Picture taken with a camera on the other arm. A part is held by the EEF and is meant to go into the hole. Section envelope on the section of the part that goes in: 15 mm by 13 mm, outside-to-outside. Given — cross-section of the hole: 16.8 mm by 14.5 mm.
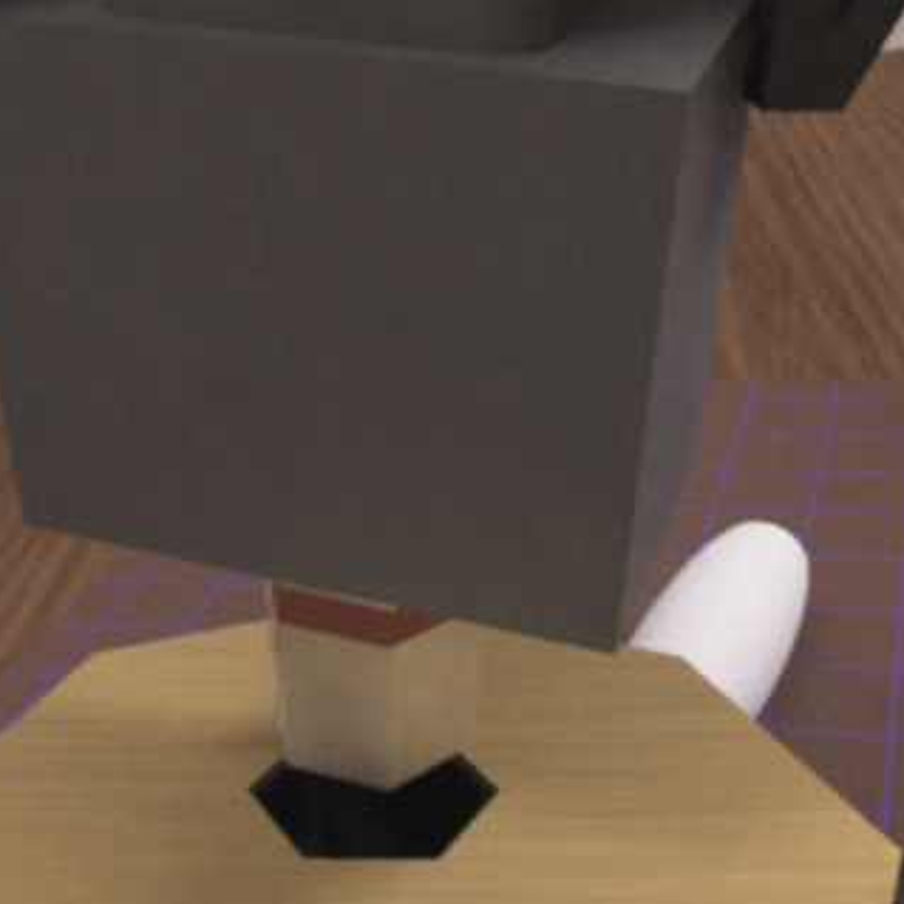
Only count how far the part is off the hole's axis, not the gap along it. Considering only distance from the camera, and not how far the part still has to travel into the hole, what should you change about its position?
Move it closer to the camera
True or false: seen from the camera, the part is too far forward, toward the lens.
False
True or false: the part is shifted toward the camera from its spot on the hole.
False
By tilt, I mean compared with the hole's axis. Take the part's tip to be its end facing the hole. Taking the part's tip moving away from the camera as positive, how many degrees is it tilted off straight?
7°
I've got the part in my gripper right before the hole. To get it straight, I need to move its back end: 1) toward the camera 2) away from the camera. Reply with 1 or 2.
2
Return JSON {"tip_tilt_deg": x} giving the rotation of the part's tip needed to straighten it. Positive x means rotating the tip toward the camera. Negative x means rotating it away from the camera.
{"tip_tilt_deg": 7}
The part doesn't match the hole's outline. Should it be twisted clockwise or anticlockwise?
anticlockwise
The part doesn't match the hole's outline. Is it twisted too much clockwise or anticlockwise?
clockwise
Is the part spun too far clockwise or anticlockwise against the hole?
clockwise
